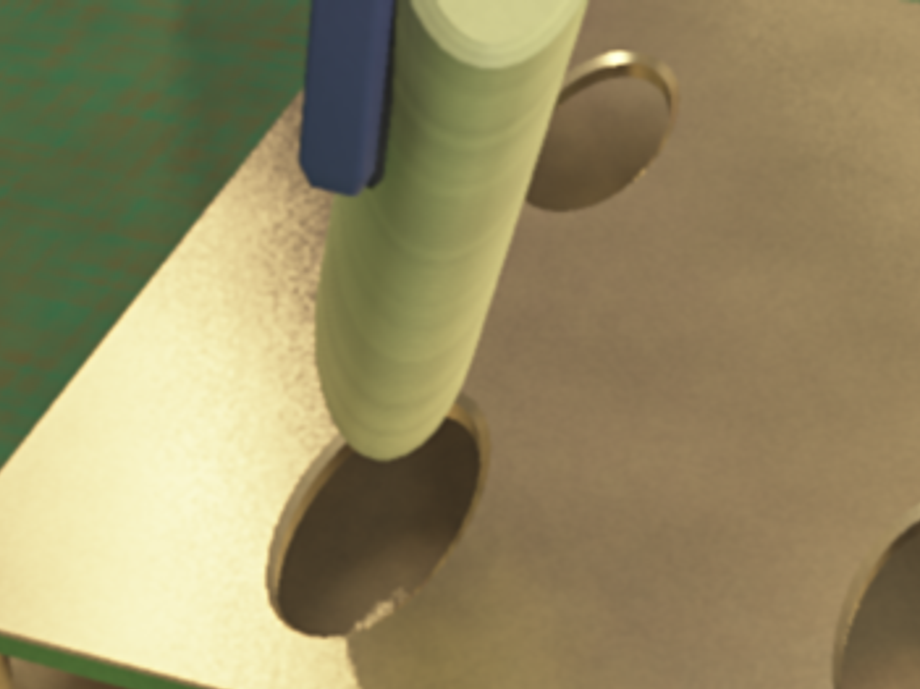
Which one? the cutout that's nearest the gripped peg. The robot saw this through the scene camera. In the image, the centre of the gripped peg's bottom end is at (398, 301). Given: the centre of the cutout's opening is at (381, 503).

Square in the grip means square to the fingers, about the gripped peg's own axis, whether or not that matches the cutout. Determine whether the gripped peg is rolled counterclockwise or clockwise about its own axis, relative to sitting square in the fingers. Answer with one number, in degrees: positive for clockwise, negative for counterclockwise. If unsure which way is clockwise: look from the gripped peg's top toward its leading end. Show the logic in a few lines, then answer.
Across its leading end, its midline runs from (329, 289) to (467, 314)
Square in the fingers, that would run from (337, 269) to (459, 334)
So it's rolled about 22° counterclockwise
Answer: -22
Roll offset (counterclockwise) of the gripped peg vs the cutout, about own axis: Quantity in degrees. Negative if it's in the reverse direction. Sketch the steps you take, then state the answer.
Across its leading end, its midline runs from (329, 289) to (467, 314)
Matched to the cutout, that would run from (333, 275) to (463, 328)
So it's rolled about 15° counterclockwise
Answer: 15
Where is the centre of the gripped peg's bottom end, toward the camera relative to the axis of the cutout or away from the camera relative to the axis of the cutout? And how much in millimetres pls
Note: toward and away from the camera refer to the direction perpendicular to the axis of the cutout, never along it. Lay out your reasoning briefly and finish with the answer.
Leading end at (398, 301), cutout at (381, 503)
Gap along the axis ≈ 18.0 mm
Pushed straight in, it lands at (400, 440)
Its miss has a component of 62.5 px away from the camera
Scale that way ≈ 6.04 px/mm
Offset = 62.5 / 6.04 = 10.3 mm
Answer: away, 10.3 mm
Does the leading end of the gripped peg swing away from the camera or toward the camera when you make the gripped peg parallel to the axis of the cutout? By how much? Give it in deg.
toward, 20°
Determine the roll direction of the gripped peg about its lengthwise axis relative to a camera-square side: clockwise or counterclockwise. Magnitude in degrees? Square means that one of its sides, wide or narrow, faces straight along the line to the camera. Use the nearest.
counterclockwise, 5°
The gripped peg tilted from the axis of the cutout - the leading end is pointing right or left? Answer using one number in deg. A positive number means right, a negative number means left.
-9
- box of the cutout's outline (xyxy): [274, 391, 481, 631]
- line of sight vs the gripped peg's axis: 37°
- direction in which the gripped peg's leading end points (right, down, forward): [-0.08, 0.43, 0.90]
